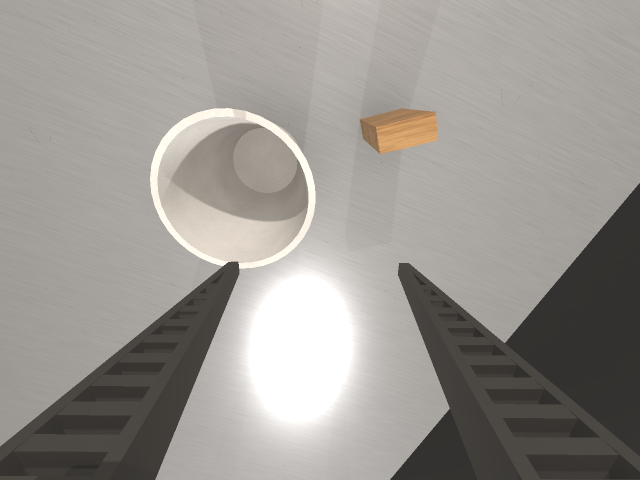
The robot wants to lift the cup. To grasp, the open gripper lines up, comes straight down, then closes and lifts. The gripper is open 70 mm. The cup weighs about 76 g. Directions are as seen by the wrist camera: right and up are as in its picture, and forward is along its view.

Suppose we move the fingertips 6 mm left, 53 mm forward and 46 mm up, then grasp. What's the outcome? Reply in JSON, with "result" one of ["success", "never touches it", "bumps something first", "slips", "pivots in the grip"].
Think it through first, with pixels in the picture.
Open fingertips: (251, 184) and (366, 185)
Their height above the table: 66 mm
Way in: clear.
The fingers overlap it by 36 mm from their tips.
Width at the pads: 7 mm
Once gripped, the pads press on it about 5° from head-on.
Weight: about 76 g
Center of mass: (254, 173), 38 mm horizontally from the middle of where it's gripped
The pads can hold that.
Answer: {"result": "success"}
